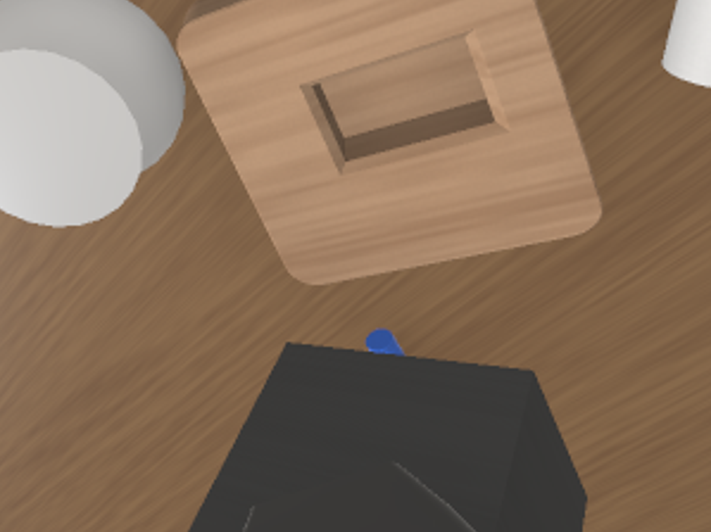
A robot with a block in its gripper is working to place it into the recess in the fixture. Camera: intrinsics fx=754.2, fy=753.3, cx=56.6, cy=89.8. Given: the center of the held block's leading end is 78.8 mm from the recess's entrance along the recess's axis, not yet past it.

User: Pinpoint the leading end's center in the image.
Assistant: [424, 411]

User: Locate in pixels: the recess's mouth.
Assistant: [402, 107]

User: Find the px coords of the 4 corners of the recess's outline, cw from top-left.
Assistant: [311, 89], [466, 41], [497, 126], [346, 166]

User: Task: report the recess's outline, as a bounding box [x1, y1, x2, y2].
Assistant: [311, 41, 497, 166]

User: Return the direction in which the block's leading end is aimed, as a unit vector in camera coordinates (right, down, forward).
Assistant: [0.57, -0.53, 0.62]

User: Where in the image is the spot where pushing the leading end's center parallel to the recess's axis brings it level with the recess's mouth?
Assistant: [378, 108]

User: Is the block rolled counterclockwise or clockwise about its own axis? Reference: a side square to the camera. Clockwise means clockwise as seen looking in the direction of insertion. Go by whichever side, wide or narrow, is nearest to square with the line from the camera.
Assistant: counterclockwise

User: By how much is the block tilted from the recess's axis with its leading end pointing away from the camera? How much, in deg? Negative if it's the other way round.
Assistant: -3

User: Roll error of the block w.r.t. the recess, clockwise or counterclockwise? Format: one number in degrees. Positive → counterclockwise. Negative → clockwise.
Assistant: 1

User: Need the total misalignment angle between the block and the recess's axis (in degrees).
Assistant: 21°
